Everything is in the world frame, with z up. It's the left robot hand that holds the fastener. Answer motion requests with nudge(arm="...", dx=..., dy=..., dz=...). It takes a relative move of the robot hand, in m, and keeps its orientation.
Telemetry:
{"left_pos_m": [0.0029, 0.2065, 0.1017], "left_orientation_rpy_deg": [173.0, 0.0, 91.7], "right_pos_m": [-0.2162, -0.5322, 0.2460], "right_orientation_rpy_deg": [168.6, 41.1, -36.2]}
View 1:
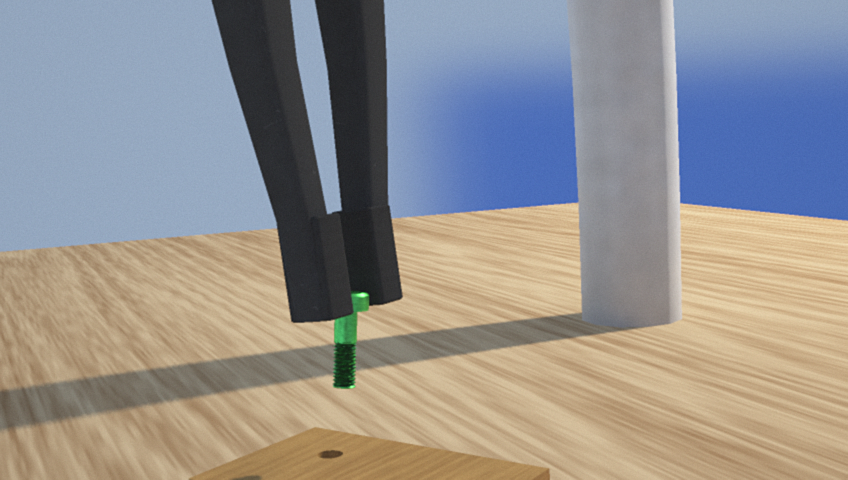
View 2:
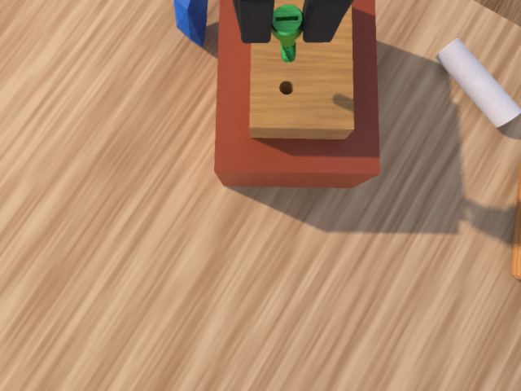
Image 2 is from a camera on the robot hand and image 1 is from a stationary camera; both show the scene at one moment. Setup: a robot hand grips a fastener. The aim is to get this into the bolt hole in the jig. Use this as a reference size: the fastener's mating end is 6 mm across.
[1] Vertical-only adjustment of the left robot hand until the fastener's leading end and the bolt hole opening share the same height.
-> nudge(arm="left", dx=0.0000, dy=0.0000, dz=-0.0181)
